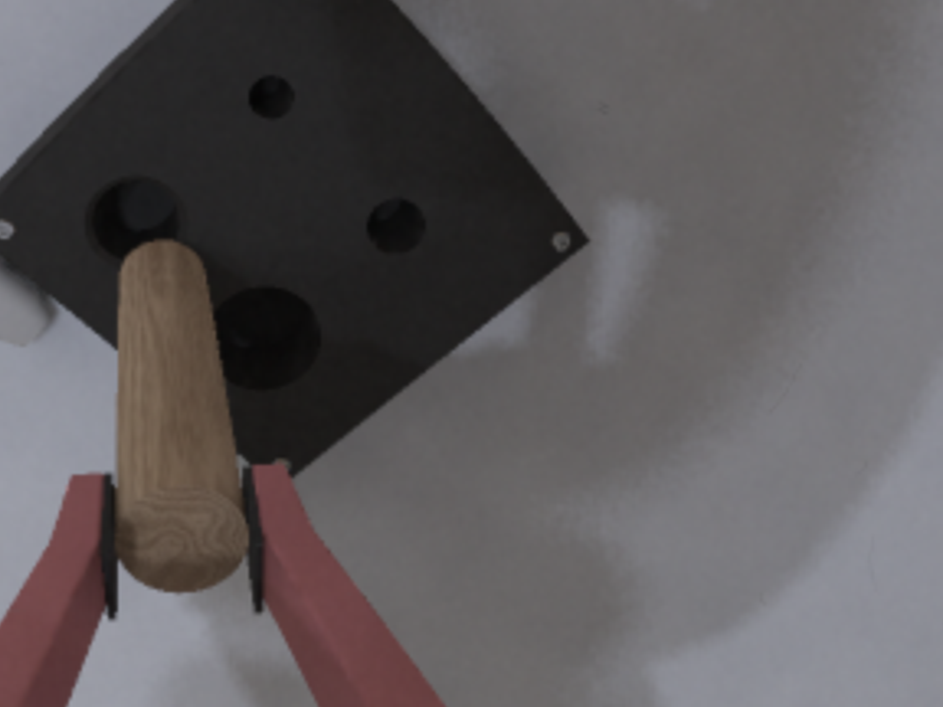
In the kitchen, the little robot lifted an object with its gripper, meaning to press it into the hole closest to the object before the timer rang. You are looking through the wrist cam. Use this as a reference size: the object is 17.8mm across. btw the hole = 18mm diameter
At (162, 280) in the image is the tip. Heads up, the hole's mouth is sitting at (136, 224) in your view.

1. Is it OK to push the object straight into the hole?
Not yet. Move the object 5.2 mm left and 11.3 mm closer to the camera. Then push it straight in.
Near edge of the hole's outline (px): (134, 182)
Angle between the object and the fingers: 0.6°
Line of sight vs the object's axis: 22.0°
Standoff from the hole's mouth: 3.5 mm
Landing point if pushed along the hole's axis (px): (162, 274)
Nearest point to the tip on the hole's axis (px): (136, 229)
